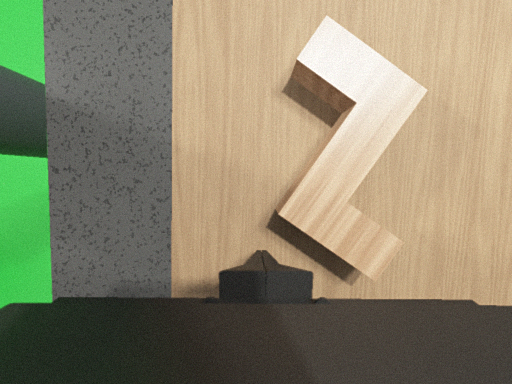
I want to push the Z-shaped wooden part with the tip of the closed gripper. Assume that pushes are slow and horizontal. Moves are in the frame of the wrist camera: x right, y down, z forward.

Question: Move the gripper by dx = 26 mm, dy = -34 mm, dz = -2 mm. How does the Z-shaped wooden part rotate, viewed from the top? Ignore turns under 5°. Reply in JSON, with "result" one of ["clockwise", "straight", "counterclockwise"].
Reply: {"result": "straight"}
